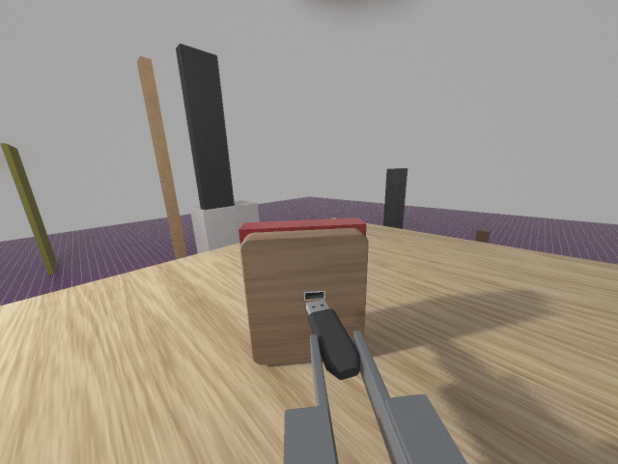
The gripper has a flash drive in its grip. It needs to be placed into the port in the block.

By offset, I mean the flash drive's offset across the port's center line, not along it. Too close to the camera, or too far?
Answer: Too far.

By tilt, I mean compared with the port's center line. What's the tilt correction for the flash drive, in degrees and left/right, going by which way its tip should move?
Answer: 9.6° right

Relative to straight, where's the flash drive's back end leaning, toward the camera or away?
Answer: It's leaning away from the camera.

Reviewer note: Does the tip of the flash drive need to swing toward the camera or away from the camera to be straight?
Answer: The tip needs to swing 3.8° away from the camera.
